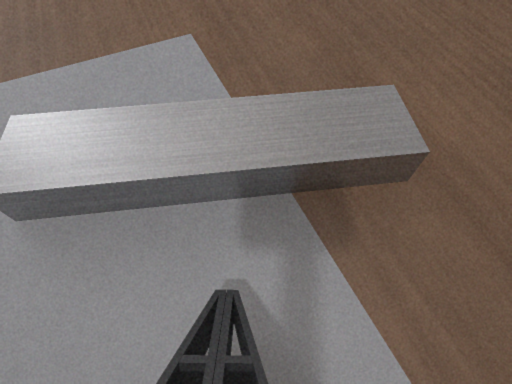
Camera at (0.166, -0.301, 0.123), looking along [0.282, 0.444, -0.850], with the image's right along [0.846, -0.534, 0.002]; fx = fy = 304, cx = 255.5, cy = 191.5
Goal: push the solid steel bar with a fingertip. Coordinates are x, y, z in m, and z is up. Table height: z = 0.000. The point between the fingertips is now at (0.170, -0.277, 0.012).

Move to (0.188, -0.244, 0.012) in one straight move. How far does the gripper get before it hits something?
All the way
